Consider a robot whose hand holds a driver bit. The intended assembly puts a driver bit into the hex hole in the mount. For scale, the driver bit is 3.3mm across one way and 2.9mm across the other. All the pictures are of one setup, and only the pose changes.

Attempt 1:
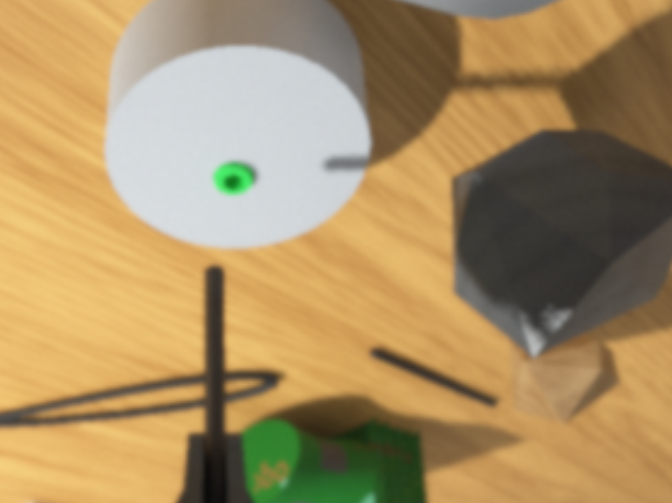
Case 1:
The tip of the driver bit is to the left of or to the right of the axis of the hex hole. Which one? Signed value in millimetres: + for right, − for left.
-3.2
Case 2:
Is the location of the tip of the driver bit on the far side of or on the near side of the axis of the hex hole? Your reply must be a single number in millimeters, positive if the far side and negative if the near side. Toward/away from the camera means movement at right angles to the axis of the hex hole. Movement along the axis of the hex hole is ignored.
-0.3
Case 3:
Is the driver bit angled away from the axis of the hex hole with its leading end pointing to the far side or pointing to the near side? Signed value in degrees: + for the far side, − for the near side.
-7

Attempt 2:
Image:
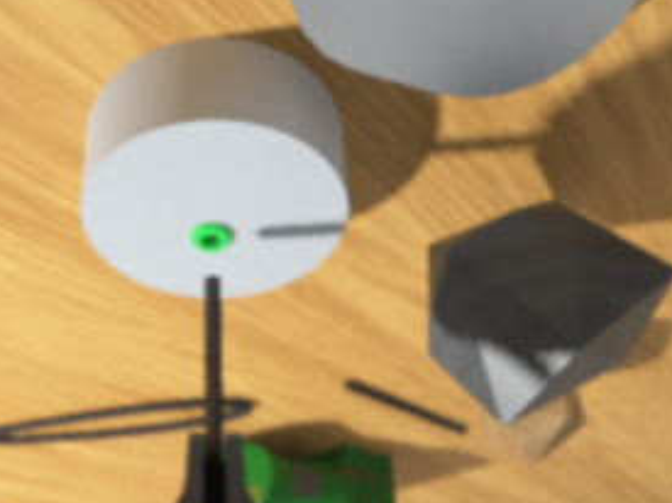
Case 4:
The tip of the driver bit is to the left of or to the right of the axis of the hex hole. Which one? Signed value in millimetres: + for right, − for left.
0.3
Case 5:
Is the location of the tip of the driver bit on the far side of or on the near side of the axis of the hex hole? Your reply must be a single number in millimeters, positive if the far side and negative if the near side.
0.1
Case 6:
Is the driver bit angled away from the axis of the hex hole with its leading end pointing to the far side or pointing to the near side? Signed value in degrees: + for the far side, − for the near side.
0

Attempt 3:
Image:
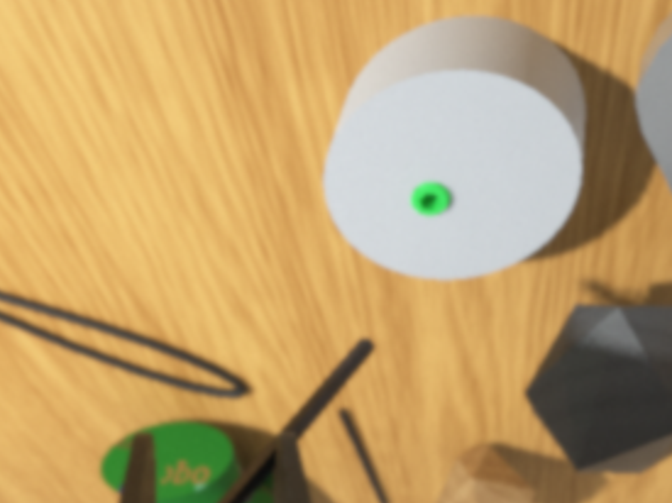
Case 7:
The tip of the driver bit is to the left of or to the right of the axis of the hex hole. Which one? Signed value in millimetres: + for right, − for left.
-5.0
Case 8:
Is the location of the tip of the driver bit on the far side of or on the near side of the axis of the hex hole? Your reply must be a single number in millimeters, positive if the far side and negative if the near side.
8.0
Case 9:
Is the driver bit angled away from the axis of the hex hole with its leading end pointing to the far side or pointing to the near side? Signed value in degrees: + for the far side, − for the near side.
12

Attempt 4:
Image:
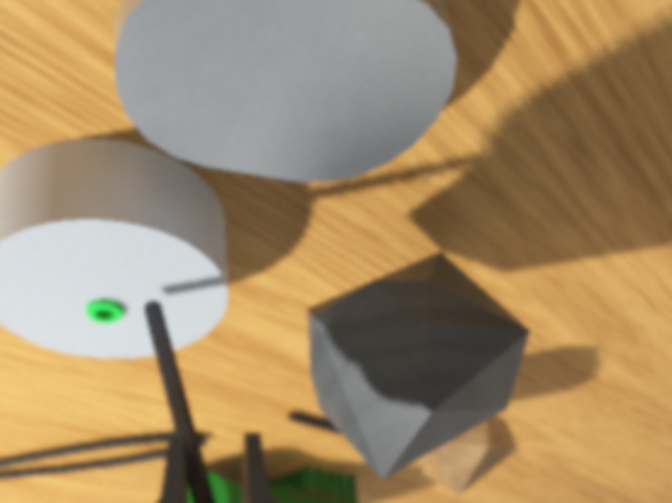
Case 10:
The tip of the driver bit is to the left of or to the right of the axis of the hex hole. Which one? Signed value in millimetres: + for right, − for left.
8.2
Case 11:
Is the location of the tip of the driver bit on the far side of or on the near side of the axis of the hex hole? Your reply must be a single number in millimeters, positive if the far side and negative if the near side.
-6.2
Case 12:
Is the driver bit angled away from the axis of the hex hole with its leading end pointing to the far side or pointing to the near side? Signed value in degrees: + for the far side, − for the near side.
13

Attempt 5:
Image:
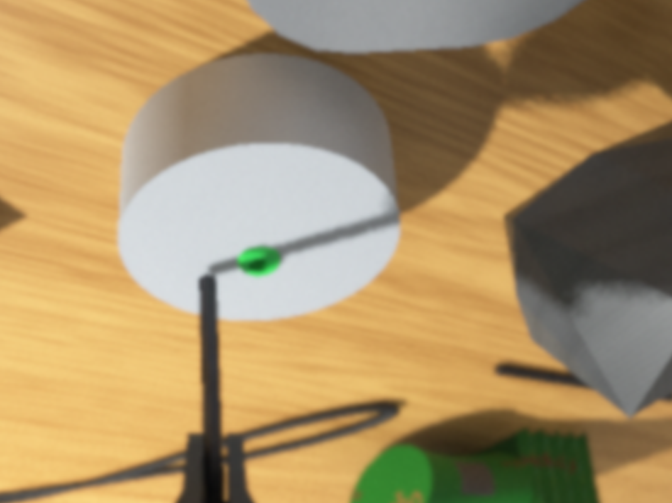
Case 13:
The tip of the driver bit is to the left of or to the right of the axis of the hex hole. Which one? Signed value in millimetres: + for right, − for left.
-8.4
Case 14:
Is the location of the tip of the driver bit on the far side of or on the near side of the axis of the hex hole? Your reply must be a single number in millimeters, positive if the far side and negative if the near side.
2.9
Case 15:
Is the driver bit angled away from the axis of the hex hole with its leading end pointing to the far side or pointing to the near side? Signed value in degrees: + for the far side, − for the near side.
0

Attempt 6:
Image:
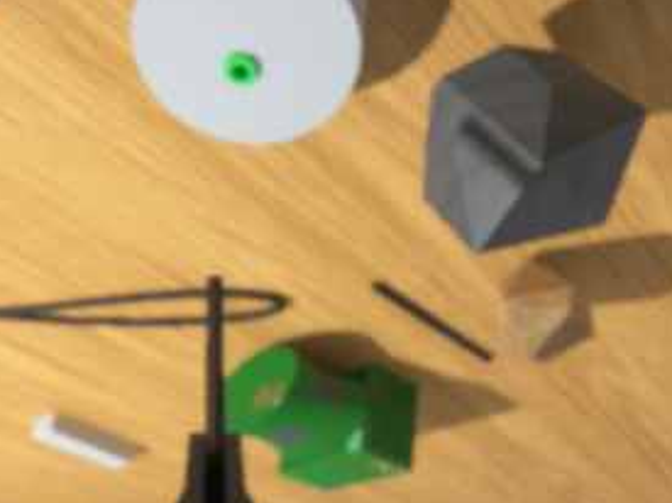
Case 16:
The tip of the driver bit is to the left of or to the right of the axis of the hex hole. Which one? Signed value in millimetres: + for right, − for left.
2.4
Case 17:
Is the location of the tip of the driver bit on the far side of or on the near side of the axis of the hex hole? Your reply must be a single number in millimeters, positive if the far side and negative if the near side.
-3.9
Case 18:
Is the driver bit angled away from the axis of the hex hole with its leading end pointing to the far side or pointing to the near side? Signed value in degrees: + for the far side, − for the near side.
2

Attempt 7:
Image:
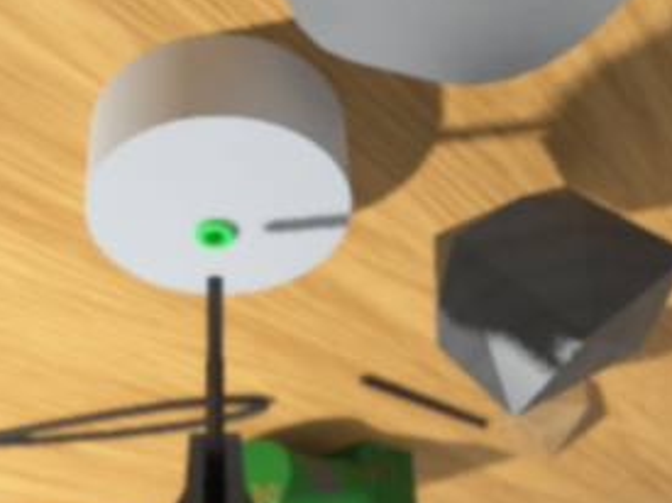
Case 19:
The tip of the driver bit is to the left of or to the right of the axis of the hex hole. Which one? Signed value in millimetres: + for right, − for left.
0.0
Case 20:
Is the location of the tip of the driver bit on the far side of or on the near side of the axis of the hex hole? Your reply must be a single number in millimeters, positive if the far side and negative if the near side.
0.0
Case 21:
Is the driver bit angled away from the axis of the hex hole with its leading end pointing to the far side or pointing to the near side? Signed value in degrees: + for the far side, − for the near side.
0

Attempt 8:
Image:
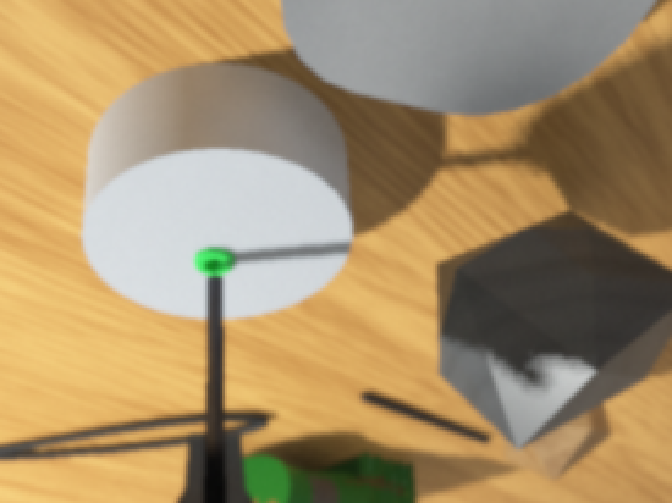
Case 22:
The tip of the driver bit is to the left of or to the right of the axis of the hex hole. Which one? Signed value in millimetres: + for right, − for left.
0.1
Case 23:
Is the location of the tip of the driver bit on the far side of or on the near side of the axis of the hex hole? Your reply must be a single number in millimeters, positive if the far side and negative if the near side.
-0.1
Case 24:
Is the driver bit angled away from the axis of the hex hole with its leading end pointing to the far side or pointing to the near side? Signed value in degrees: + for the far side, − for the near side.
0
